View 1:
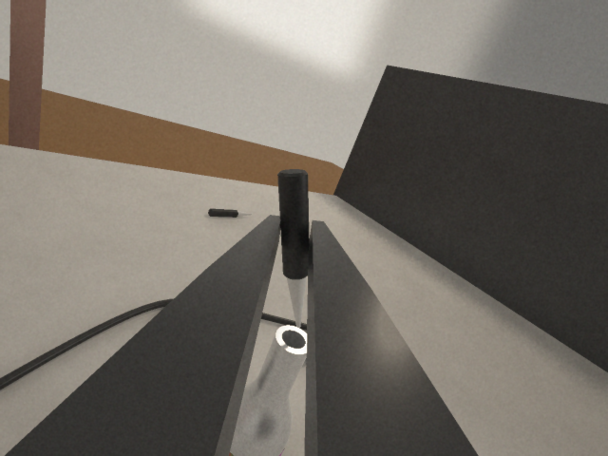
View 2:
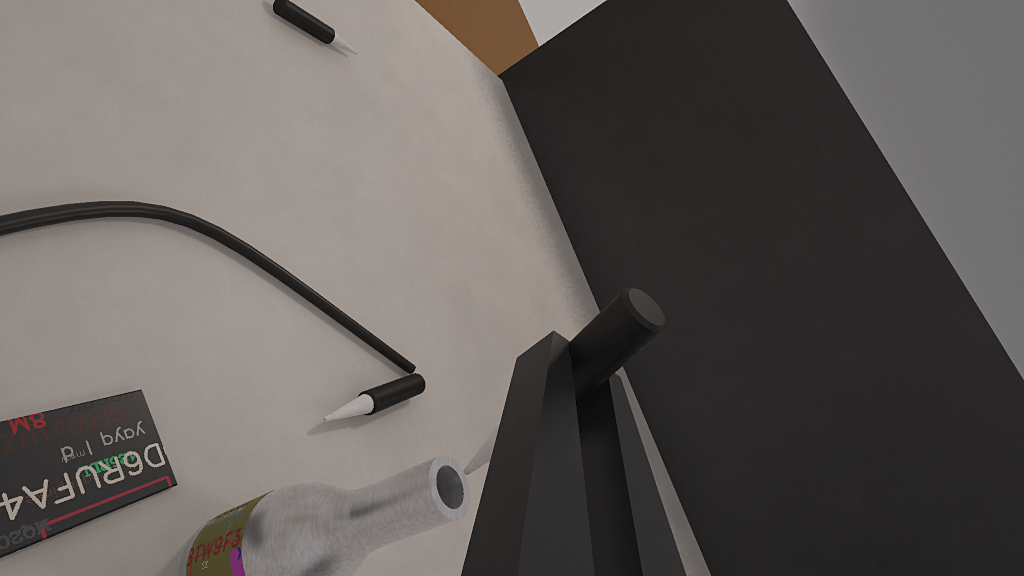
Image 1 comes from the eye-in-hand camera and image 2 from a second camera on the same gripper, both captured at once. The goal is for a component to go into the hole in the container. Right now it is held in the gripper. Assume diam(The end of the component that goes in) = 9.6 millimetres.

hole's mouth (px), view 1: [293, 339]
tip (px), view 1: [298, 326]
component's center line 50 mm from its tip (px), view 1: [294, 230]
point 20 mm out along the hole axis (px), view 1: [308, 306]
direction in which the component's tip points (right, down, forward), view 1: [0.02, 0.94, 0.35]
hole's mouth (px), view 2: [450, 486]
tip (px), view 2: [466, 471]
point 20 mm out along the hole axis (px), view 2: [508, 464]
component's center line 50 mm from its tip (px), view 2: [574, 373]
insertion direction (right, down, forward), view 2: [-0.83, 0.43, 0.36]
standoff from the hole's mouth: 5 mm
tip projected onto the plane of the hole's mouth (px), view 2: [452, 477]
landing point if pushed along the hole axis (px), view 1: [295, 334]
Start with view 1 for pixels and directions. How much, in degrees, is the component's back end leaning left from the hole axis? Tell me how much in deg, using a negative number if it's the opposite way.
21
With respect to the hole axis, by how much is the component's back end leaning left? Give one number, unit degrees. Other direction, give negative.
21
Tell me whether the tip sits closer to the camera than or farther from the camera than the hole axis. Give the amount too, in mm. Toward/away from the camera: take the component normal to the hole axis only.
farther, 3 mm
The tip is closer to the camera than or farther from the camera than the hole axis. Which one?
farther
